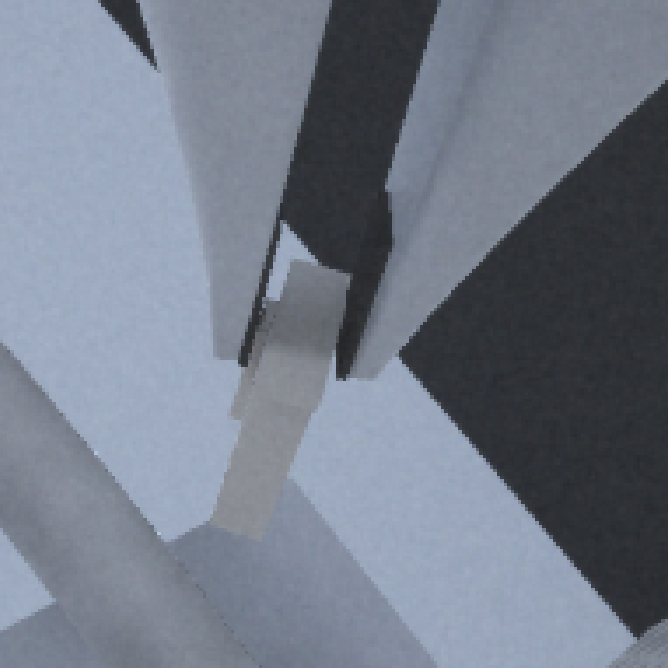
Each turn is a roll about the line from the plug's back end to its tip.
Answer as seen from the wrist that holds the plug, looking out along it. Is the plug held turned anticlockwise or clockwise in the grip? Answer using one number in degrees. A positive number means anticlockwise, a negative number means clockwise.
-11
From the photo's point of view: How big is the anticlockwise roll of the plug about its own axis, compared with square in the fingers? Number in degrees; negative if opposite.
-11
